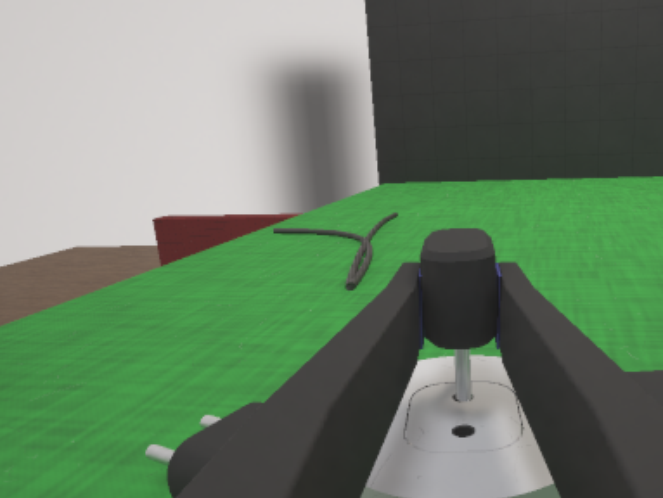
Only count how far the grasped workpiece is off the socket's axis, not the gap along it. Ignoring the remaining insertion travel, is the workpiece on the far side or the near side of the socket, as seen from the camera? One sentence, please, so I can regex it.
It is on the far side.
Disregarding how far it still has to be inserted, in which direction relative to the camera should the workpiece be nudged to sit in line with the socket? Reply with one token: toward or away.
toward
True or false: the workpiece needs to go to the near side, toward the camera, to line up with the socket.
True
